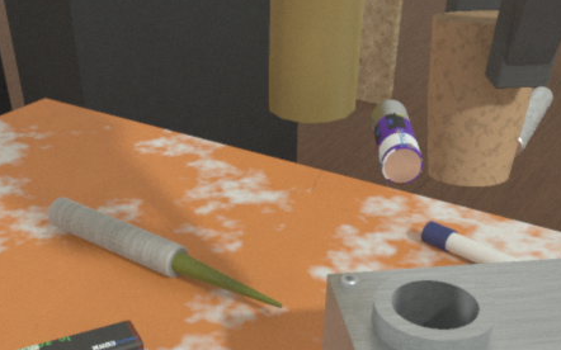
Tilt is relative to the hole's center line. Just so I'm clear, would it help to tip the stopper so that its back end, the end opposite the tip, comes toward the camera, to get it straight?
Yes
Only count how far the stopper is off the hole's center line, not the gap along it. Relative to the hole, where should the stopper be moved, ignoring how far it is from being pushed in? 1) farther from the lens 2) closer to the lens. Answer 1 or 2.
2
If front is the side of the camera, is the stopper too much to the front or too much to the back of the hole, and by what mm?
Too much to the back, 6.2 mm.
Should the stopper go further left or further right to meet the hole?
left
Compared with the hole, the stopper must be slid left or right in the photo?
Left
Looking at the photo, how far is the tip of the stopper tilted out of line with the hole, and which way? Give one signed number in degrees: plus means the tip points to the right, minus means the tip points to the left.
3°
